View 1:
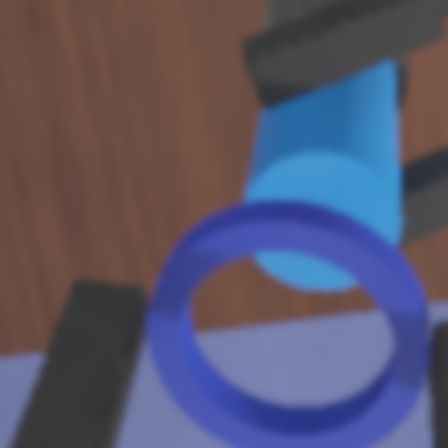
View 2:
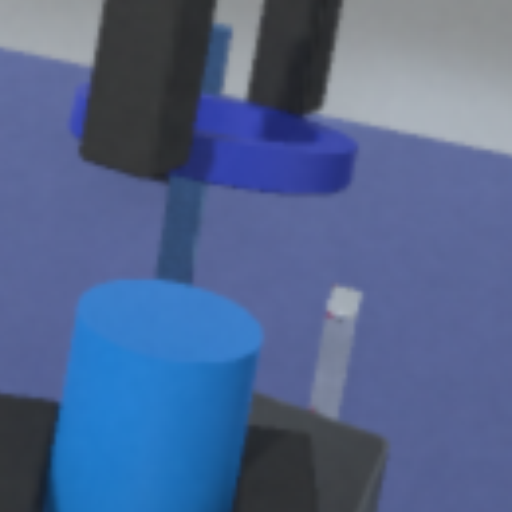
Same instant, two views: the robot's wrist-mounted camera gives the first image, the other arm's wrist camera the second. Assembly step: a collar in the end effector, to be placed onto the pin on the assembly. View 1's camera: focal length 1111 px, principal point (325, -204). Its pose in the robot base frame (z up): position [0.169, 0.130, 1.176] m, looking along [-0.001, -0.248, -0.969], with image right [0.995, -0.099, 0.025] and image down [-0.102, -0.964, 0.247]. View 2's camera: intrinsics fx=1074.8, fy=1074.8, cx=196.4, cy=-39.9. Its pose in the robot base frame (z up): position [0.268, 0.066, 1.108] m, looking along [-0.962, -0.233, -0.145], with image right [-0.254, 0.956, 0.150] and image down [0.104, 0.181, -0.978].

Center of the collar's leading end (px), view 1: (291, 318)
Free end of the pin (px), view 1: (321, 222)
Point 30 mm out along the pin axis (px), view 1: (307, 411)
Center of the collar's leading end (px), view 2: (209, 153)
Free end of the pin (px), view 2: (170, 317)
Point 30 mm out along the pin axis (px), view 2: (219, 39)
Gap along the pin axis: 17.5 mm
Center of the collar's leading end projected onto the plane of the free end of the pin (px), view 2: (181, 311)
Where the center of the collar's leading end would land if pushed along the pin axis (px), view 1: (301, 219)

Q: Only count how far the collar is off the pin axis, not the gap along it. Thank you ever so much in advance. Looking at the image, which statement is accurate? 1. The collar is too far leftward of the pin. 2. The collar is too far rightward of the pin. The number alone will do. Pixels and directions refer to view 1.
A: 1

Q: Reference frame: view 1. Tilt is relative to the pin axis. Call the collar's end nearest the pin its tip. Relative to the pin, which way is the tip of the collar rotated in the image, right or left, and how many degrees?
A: Right, 4 degrees

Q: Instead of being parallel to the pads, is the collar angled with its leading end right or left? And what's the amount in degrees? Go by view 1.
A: Right, 4 degrees
